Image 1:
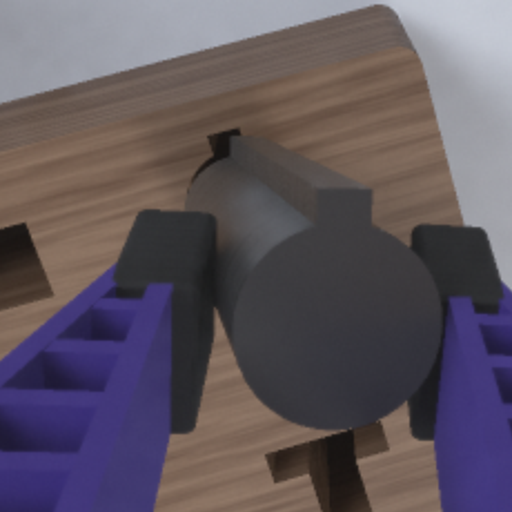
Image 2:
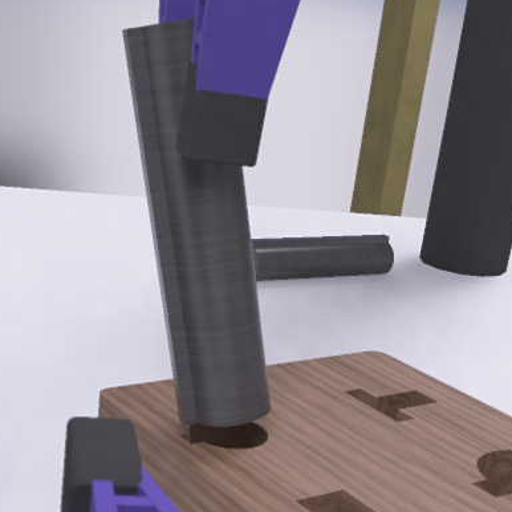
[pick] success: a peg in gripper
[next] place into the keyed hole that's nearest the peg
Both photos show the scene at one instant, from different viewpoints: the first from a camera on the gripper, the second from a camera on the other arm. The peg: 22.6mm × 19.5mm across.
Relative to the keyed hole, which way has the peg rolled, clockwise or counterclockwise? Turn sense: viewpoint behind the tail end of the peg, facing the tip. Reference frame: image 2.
clockwise

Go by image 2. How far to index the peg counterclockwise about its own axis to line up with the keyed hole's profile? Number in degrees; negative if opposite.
19

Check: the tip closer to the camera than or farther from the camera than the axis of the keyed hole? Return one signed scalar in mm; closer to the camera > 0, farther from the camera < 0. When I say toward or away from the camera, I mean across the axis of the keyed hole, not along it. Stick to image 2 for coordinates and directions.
0.1

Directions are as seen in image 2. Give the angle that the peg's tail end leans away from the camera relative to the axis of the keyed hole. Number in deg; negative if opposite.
3

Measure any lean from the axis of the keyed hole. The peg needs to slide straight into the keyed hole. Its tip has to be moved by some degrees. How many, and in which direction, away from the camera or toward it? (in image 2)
3 degrees, away from the camera.

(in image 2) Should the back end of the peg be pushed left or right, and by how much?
Right, 14°
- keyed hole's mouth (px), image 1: (246, 203)
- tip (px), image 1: (244, 213)
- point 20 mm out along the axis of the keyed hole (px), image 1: (241, 243)
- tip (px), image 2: (231, 412)
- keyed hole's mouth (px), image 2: (228, 431)
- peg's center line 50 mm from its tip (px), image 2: (205, 210)
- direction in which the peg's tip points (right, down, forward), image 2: [0.14, 0.94, 0.31]
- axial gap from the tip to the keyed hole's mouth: 5.4 mm
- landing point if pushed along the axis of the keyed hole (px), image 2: (229, 431)
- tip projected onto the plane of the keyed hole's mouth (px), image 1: (245, 203)
